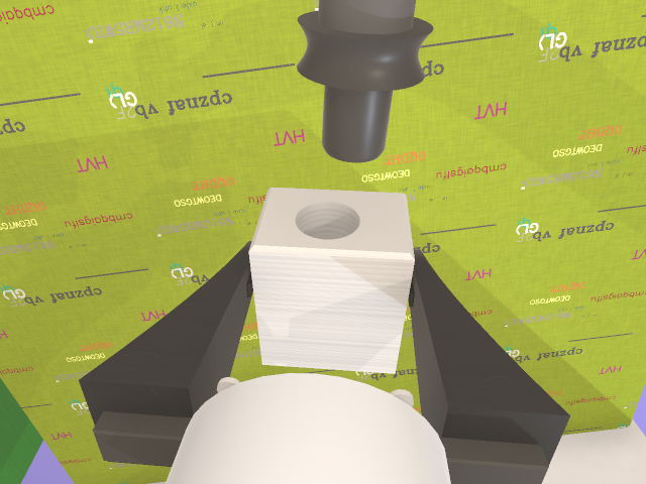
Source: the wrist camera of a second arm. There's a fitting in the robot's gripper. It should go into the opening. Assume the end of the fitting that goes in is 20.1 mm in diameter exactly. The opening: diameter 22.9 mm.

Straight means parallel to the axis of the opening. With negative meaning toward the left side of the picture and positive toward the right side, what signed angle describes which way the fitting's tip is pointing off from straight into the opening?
-2.3°
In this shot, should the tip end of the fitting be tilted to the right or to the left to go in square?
It should be tilted to the right.
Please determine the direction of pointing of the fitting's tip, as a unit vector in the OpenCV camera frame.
[-0.04, 0.80, 0.60]
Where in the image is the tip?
(352, 149)
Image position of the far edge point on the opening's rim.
(328, 201)
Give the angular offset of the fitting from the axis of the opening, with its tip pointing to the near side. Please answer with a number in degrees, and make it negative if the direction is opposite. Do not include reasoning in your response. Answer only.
1.2
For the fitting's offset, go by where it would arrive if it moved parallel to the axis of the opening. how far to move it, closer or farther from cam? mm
closer, 1.7 mm
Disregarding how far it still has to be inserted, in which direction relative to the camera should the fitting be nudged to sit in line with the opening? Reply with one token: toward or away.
toward
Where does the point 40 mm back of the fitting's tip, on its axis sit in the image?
(366, 12)
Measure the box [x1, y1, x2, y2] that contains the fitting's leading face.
[324, 137, 380, 162]
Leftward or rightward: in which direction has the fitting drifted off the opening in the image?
Rightward
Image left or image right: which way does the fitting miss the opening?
Image right
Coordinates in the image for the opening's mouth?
(327, 219)
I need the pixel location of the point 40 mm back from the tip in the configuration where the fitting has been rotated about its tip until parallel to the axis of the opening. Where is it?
(359, 12)
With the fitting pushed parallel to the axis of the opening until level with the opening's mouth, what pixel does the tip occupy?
(349, 217)
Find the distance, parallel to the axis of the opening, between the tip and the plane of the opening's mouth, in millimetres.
26.5 mm
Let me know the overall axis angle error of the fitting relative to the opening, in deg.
2.6 deg
